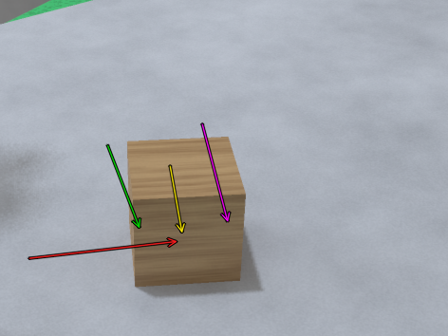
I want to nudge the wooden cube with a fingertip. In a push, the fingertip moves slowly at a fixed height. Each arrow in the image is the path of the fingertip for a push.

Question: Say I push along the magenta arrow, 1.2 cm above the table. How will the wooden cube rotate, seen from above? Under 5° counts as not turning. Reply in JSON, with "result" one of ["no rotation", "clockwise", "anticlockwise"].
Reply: {"result": "clockwise"}
